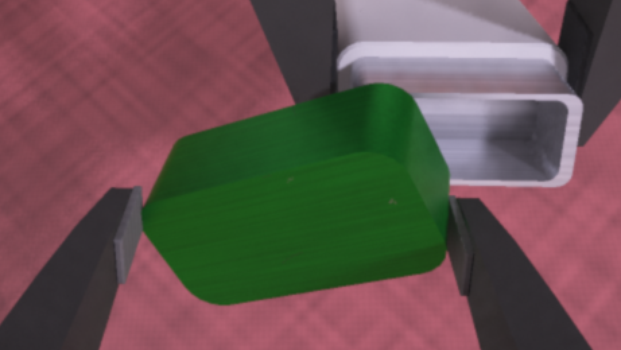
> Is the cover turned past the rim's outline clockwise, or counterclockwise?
counterclockwise

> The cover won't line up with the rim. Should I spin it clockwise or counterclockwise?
Spin it 26° clockwise.

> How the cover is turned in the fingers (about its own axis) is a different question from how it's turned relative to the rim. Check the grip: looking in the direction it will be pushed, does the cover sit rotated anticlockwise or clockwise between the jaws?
It sits rotated anticlockwise between the jaws.

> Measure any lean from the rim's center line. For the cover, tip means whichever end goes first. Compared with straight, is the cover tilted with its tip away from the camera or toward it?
It's tilted with its tip toward the camera.

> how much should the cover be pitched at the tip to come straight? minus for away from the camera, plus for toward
-10°

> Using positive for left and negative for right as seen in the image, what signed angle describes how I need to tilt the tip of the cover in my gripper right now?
13°

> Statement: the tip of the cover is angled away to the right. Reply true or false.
true

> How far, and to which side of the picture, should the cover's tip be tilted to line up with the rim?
13° to the left

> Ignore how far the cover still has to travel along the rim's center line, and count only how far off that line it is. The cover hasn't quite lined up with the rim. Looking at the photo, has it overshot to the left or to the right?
It has overshot to the left.
